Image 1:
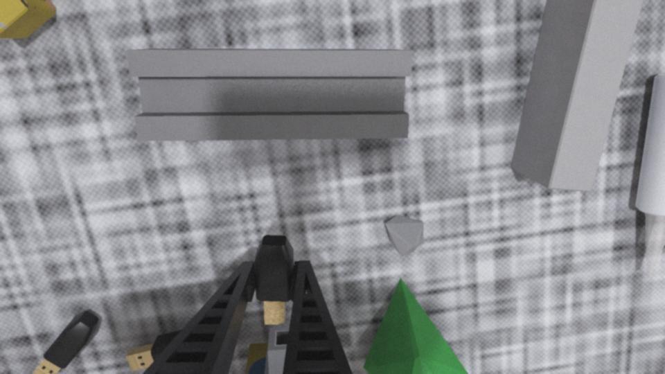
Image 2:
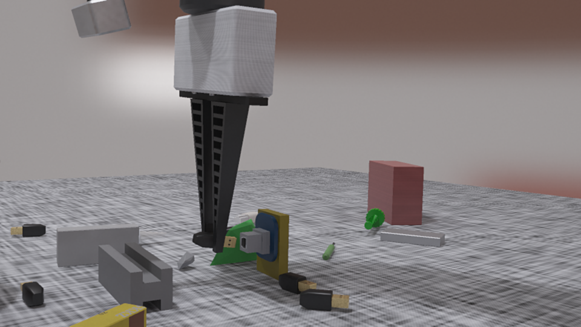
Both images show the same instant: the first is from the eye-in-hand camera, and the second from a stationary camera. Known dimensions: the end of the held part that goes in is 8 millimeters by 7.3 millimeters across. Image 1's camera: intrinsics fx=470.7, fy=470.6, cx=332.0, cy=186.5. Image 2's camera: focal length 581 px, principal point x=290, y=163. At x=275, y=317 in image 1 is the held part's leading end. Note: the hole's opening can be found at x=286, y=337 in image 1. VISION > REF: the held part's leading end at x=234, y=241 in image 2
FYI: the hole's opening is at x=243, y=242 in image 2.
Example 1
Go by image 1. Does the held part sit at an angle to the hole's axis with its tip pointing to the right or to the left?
Left
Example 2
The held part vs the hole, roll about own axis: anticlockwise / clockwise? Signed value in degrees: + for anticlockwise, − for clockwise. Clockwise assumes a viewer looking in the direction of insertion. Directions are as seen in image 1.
-3.6
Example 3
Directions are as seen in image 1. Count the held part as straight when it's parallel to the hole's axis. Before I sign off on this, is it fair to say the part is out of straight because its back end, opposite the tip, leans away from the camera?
No
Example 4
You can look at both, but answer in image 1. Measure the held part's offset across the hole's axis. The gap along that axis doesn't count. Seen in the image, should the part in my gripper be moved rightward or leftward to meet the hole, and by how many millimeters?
Rightward, 4.0 mm
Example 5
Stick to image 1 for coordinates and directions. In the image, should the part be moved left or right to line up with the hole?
Right
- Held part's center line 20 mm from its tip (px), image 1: x=274, y=275
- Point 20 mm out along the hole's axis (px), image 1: x=284, y=292
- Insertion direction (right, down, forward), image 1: [0.01, 0.95, 0.30]
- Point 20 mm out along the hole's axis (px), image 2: x=222, y=244
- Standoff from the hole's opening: 10.9 mm
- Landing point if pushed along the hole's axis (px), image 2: x=245, y=240
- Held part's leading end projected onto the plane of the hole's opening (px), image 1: x=276, y=342
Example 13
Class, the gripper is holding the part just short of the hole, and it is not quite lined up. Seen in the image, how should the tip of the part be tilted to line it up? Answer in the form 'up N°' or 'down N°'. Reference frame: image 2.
up 8.9°
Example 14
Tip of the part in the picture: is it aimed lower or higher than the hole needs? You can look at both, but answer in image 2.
lower
